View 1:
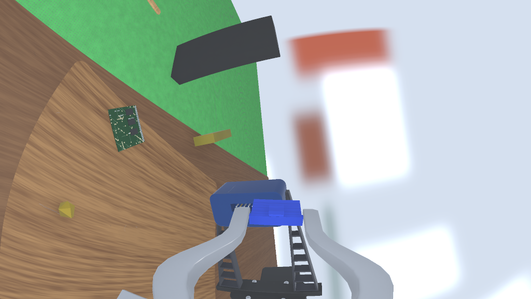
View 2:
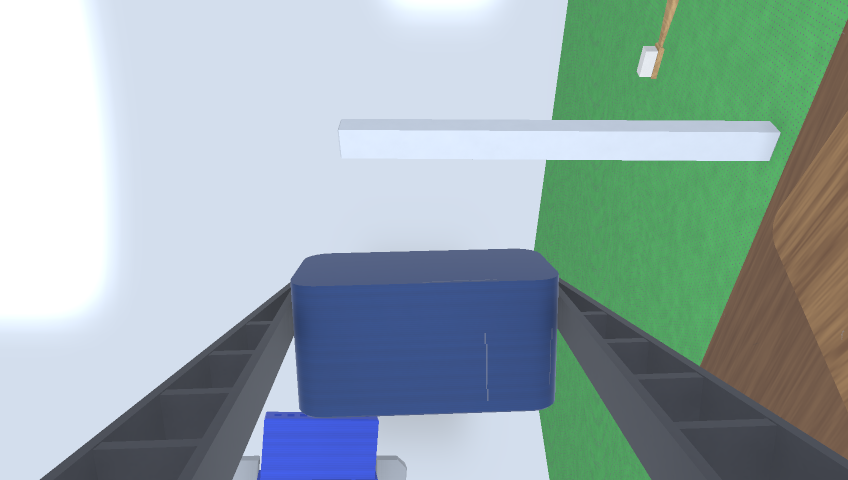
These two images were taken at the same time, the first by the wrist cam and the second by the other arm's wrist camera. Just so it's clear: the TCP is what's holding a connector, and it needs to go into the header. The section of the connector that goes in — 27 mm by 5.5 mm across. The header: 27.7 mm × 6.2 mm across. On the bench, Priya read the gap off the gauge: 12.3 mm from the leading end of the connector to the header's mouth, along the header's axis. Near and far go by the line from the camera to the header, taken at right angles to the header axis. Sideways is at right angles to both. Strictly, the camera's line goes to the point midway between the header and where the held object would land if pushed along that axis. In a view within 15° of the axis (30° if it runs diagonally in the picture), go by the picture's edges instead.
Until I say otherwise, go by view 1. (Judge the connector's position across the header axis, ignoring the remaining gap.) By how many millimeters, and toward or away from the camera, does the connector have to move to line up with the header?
18.0 mm away from the camera.
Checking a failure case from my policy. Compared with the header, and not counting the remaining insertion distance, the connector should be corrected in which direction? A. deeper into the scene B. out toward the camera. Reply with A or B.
A
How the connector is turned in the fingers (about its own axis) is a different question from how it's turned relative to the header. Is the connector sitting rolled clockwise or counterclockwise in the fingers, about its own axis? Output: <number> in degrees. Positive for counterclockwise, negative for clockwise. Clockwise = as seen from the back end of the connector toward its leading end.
0
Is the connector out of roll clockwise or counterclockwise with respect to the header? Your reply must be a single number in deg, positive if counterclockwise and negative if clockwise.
-9
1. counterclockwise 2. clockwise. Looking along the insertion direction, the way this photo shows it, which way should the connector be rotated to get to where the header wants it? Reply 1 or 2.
1
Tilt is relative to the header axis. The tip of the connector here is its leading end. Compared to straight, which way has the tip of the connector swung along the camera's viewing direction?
Toward the camera
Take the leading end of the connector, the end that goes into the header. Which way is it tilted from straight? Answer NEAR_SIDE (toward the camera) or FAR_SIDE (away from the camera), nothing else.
NEAR_SIDE
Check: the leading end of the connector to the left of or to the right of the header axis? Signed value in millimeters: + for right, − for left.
14.3
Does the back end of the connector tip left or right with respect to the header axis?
Right
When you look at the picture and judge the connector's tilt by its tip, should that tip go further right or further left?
The tip should go further right.
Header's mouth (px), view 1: x=249, y=207
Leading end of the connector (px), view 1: x=276, y=203
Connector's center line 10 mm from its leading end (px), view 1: x=276, y=213
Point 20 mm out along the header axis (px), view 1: x=241, y=221
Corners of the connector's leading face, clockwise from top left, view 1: x=254, y=198, x=299, y=200, x=298, y=207, x=254, y=206
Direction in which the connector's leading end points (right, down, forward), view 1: [0.06, -0.35, 0.93]
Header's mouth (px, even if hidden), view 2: x=410, y=380
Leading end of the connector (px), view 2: x=322, y=415
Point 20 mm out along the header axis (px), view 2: x=412, y=460
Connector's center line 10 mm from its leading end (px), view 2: x=319, y=456
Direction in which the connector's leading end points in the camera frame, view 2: [0.07, -1.00, -0.02]
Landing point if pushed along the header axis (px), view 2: x=319, y=368
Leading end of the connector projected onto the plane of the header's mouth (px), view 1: x=279, y=195
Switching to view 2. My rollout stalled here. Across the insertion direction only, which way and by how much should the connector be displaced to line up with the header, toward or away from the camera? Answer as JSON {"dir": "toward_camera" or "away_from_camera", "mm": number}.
{"dir": "toward_camera", "mm": 10.0}
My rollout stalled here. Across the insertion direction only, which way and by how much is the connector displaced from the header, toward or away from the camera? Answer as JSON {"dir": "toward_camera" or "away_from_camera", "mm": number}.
{"dir": "away_from_camera", "mm": 10.0}
